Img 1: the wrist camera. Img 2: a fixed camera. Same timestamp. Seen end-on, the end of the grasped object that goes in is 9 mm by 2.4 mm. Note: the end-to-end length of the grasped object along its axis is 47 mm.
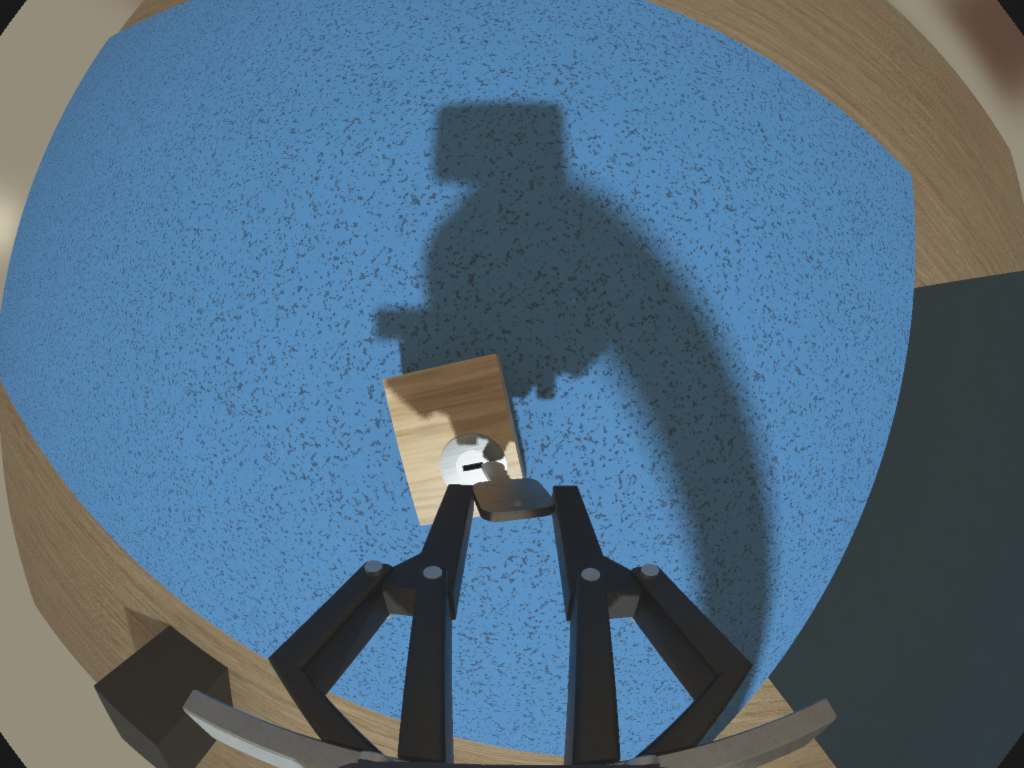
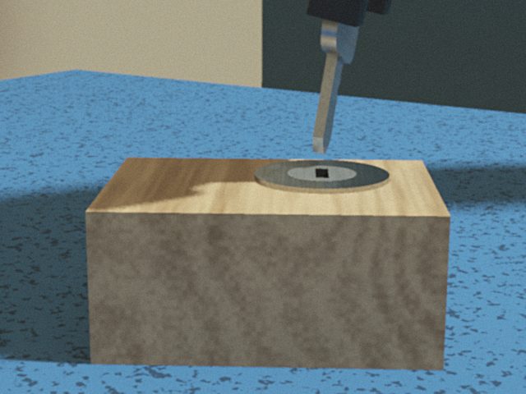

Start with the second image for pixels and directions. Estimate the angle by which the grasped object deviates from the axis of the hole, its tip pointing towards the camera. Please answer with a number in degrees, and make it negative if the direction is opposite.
+15
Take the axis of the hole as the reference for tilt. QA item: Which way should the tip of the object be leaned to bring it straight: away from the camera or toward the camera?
The tip should be leaned 15° away from the camera.
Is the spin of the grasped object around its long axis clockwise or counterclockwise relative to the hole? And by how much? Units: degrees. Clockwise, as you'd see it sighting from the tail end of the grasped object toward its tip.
clockwise, 13°
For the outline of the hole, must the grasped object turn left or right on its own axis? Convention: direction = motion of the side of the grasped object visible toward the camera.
right
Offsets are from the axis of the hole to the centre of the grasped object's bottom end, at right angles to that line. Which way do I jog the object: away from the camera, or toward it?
toward
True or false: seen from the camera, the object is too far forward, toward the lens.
False
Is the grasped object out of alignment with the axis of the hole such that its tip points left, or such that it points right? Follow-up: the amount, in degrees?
left, 9°
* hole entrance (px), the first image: [473, 466]
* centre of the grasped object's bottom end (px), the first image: [490, 463]
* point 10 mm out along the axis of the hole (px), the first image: [470, 473]
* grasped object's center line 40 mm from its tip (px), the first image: [516, 505]
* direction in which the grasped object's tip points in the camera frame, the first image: [-0.26, -0.16, 0.95]
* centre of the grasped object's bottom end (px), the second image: [319, 152]
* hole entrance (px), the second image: [321, 173]
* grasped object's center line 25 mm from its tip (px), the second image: [338, 43]
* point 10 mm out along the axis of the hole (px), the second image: [322, 128]
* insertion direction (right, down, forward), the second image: [0.00, 0.97, 0.24]
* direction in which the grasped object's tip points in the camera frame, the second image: [-0.17, 0.98, 0.00]
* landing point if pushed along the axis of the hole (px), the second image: [319, 165]
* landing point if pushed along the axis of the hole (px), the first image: [491, 462]
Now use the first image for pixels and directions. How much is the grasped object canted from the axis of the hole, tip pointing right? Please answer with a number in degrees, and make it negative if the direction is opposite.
-17
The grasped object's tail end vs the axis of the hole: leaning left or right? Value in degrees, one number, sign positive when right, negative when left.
+17
